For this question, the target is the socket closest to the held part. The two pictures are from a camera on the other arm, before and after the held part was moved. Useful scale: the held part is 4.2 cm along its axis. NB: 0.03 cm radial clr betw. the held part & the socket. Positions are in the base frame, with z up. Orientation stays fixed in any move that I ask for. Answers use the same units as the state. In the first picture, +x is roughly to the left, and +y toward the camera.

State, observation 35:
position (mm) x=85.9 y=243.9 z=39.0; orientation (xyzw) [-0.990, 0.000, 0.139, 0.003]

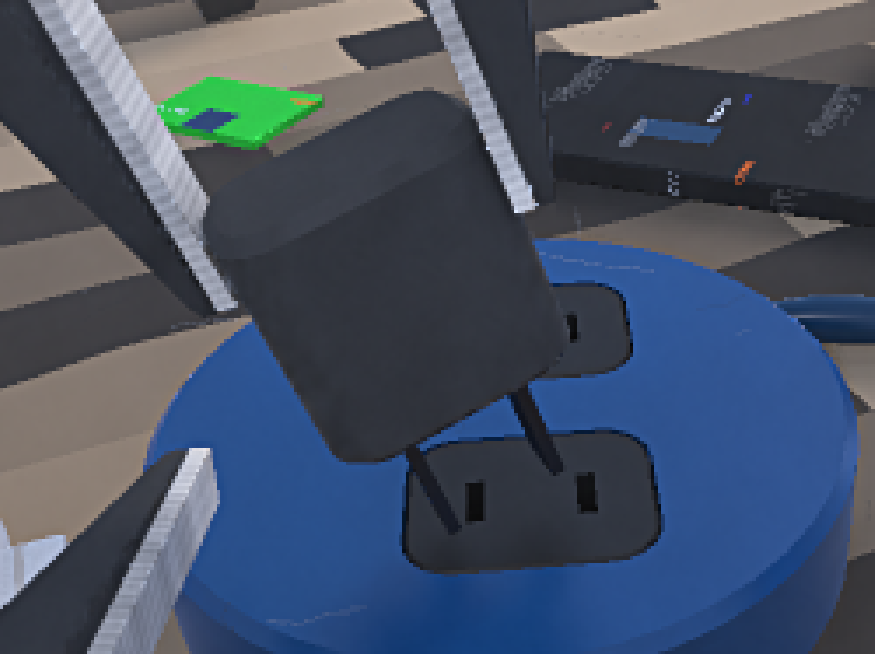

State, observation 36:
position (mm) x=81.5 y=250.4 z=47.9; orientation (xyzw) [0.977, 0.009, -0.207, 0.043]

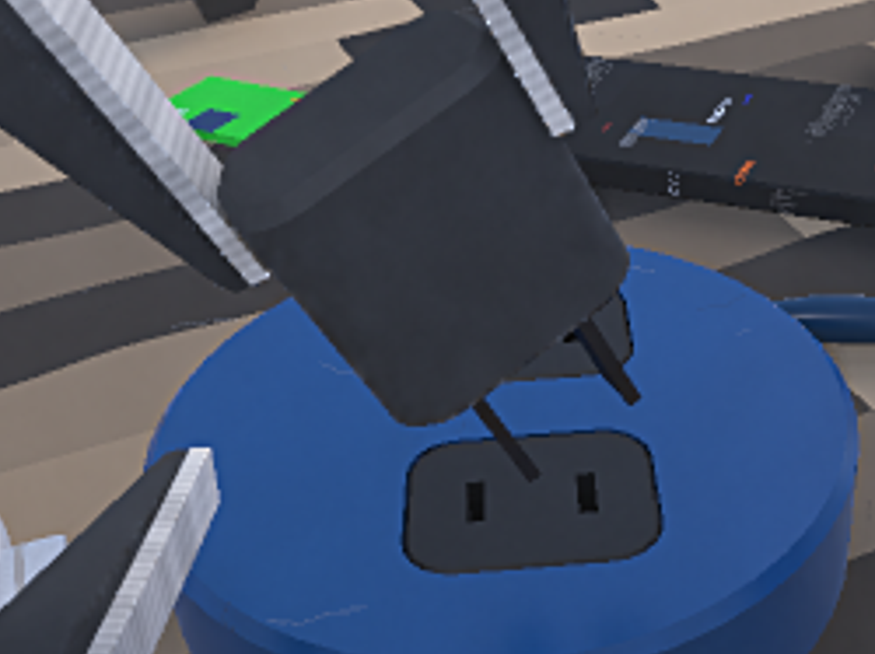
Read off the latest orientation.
[0.977, 0.009, -0.207, 0.043]

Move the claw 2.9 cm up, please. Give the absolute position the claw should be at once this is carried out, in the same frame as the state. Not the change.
x=81.5 y=250.4 z=76.9

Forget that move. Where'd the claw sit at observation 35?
x=85.9 y=243.9 z=39.0

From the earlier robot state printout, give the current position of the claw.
x=81.5 y=250.4 z=47.9
